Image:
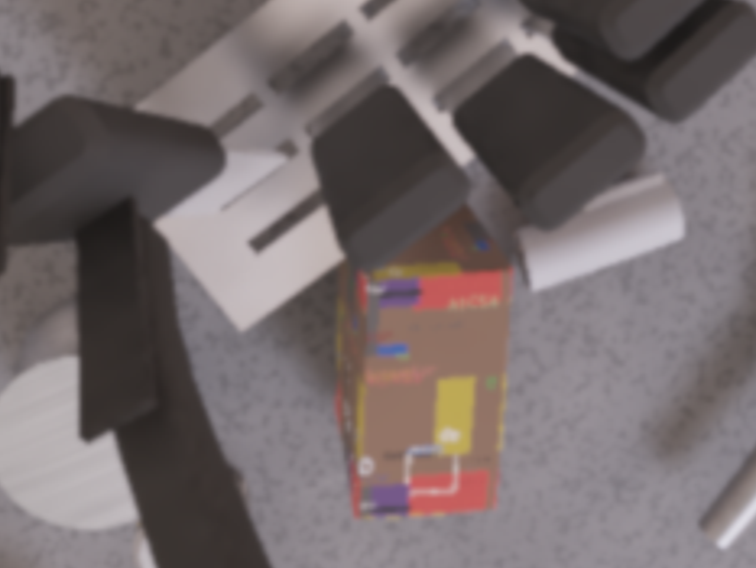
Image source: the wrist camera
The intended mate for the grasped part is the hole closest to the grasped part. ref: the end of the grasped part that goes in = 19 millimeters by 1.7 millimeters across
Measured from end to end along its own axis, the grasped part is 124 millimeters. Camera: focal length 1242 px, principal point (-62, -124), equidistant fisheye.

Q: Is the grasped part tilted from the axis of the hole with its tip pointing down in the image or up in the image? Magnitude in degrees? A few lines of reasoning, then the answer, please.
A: Tip at (250, 184)
50 mm back along its center line: (188, 181)
If it were straight, that would be at (257, 261)
The difference has a component of 72.6 px up in the image
At about 5.8 px/mm, that's 72.6 / 5.8 = 12.5 mm
Its back end leans asin(12.5 / 50) = 14° that way, so its tip points down in the image
=> down, 14°

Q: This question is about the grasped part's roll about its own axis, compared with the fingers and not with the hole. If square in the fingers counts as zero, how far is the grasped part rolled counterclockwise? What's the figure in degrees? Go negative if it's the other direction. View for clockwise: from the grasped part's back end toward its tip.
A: -2

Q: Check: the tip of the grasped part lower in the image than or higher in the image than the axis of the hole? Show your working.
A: Tip at (250, 184), hole at (255, 174)
Gap along the axis ≈ 13.8 mm
Pushed straight in, it lands at (249, 167)
Its miss has a component of 7.0 px up in the image
Scale that way ≈ 4.52 px/mm
Offset = 7.0 / 4.52 = 1.5 mm
=> higher

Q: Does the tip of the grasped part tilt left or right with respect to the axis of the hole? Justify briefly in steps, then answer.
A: Tip at (250, 184)
50 mm back along its center line: (188, 181)
If it were straight, that would be at (257, 261)
The difference has a component of 72.4 px left
At about 6.06 px/mm, that's 72.4 / 6.06 = 11.9 mm
Its back end leans asin(11.9 / 50) = 14° that way, so its tip points right
=> right

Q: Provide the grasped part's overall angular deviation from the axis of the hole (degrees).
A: 20°
